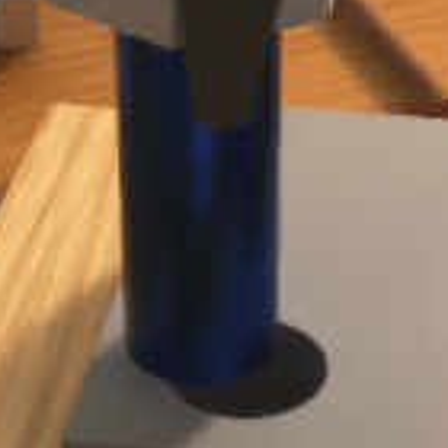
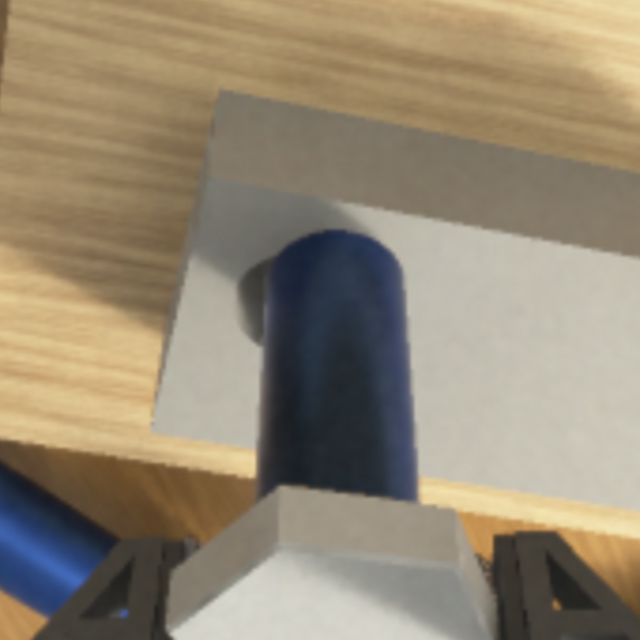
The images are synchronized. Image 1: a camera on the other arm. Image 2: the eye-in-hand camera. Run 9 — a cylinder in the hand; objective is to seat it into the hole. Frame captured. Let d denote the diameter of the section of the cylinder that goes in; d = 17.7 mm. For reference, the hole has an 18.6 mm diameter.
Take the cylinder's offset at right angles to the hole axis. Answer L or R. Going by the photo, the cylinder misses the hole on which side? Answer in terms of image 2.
R

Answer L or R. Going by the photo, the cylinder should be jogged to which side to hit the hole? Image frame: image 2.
L

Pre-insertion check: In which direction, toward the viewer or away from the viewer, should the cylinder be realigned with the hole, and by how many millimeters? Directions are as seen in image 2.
Away from the viewer, 4.9 mm

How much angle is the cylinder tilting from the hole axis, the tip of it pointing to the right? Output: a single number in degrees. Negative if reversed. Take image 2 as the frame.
0
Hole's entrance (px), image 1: (246, 366)
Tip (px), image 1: (201, 337)
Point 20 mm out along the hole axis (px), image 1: (247, 219)
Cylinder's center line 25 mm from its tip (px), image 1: (199, 151)
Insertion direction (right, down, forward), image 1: [-0.01, 0.87, 0.49]
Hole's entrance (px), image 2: (304, 306)
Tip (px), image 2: (335, 284)
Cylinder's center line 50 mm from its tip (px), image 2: (338, 621)
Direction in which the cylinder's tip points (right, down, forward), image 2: [-0.01, -0.60, 0.80]
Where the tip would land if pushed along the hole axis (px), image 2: (335, 277)
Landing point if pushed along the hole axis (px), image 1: (201, 347)

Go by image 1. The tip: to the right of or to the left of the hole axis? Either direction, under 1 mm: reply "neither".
Left

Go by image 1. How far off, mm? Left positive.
5.1 mm
